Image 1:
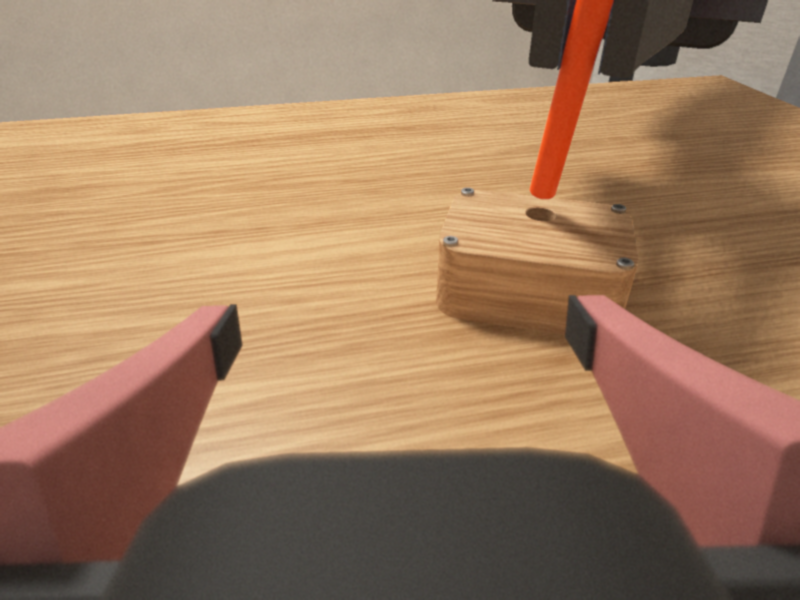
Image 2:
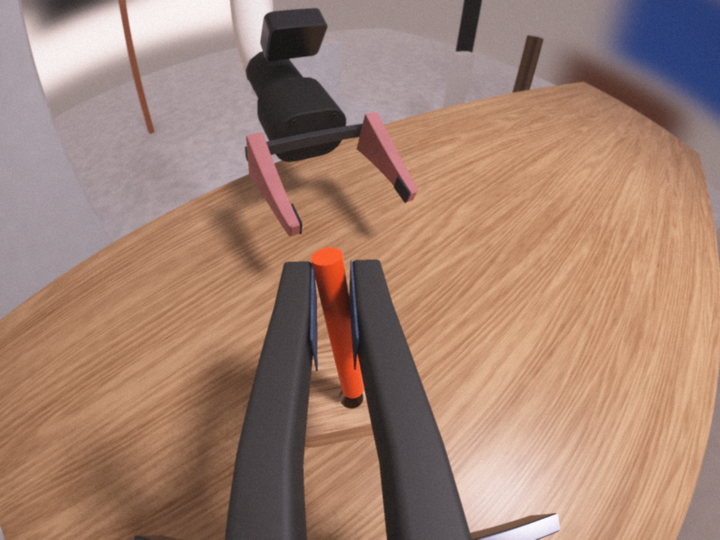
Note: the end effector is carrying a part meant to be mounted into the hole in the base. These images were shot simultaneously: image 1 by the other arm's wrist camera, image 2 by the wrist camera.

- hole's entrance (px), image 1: (541, 213)
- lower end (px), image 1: (542, 190)
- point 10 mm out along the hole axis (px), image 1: (544, 192)
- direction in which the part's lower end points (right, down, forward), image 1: [-0.02, 0.62, 0.78]
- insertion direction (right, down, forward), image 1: [-0.01, 0.81, 0.59]
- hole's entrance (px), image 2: (351, 397)
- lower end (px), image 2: (352, 389)
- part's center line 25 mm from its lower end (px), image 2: (346, 359)
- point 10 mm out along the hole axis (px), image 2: (351, 390)
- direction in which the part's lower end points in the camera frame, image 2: [0.09, 0.80, 0.59]
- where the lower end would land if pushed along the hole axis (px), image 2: (352, 396)
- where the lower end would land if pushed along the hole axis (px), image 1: (539, 214)
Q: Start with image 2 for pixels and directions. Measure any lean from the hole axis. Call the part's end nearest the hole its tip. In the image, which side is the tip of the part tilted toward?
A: Right
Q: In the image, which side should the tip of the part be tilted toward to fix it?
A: Left
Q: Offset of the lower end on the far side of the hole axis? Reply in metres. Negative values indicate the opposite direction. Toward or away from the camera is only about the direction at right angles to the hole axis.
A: +0.001
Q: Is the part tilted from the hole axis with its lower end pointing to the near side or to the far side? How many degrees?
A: 13° to the near side
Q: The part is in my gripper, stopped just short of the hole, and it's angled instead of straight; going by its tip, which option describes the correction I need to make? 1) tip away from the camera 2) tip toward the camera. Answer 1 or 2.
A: 1
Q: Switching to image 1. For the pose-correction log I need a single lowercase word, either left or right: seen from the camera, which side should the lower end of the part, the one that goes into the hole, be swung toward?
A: right
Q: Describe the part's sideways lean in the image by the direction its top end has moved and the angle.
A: Right, 5°
